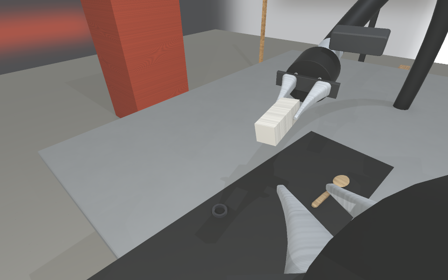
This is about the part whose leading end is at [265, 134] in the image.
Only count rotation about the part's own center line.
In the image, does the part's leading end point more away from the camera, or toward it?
toward
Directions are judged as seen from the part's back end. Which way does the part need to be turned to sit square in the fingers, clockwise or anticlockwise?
anticlockwise
